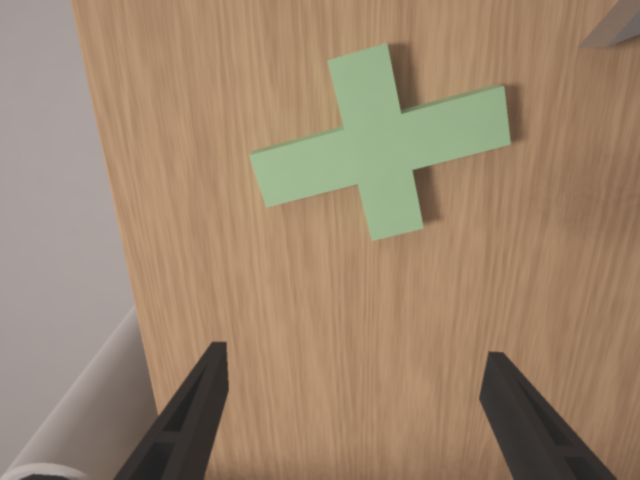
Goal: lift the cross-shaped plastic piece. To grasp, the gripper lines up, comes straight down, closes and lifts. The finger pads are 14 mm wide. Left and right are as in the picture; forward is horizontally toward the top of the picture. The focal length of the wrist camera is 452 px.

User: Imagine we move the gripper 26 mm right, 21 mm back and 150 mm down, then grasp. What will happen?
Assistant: It's held firmly, and lifts cleanly.

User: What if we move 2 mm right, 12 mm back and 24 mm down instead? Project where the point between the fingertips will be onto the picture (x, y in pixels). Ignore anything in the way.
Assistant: [355, 354]

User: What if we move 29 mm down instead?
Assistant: [350, 310]
